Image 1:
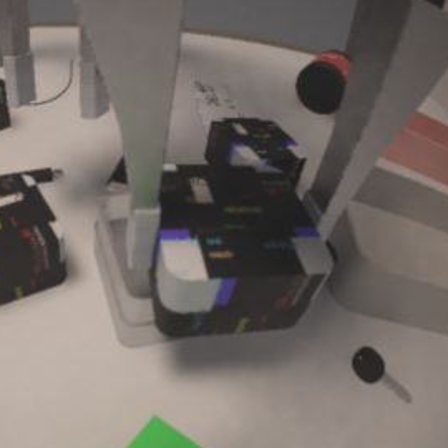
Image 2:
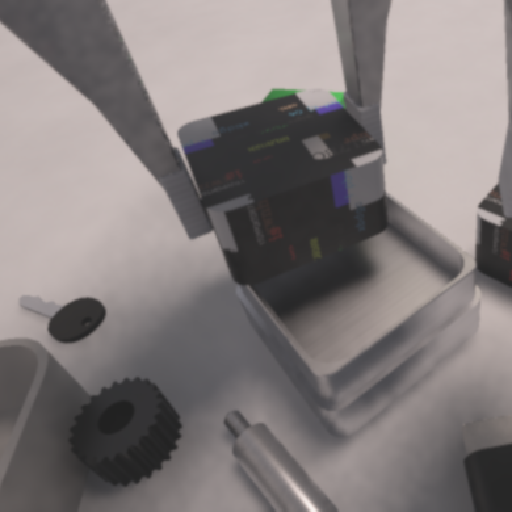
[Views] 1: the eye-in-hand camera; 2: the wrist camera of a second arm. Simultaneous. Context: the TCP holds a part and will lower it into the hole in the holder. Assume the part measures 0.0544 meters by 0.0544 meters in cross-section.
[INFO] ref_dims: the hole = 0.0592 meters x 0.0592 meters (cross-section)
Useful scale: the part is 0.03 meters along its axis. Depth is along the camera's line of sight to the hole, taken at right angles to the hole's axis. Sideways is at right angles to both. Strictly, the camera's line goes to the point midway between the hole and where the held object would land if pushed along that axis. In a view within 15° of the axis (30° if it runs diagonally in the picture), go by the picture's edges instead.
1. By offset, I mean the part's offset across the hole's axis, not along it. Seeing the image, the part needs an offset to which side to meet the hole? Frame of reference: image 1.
The left
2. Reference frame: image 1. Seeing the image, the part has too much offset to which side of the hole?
The right
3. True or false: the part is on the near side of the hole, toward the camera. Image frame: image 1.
True
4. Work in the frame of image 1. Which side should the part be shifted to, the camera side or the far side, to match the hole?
The far side, 22.0 mm.
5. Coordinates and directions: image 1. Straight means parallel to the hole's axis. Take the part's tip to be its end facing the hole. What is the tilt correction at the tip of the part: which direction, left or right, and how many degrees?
Left, 1.6°
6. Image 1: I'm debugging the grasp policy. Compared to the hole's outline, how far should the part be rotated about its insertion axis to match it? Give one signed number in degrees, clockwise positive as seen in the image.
-10.5°
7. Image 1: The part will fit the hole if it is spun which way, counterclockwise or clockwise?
counterclockwise
